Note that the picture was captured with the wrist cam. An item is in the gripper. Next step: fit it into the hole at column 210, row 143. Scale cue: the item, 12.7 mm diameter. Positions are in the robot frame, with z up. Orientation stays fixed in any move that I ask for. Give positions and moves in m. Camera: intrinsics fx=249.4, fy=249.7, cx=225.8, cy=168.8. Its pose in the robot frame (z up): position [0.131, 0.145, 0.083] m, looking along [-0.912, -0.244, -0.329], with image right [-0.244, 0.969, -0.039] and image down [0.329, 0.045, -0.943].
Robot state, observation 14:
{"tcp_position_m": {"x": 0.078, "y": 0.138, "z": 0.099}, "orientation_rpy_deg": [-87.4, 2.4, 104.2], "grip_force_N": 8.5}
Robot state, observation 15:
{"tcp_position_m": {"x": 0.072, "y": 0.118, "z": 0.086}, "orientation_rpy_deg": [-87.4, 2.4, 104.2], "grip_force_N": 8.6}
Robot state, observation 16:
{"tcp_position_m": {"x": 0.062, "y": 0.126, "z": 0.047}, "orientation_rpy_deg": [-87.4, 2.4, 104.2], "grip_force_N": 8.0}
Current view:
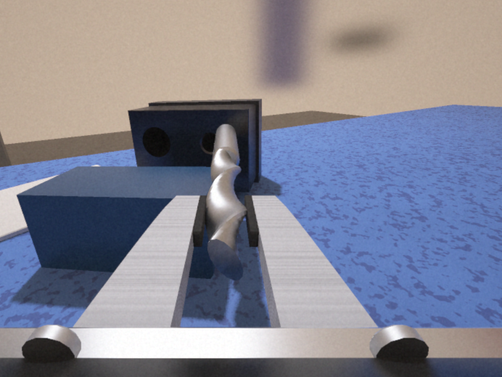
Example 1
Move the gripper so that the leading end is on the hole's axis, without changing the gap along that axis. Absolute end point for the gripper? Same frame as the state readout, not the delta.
{"x": 0.062, "y": 0.111, "z": 0.038}
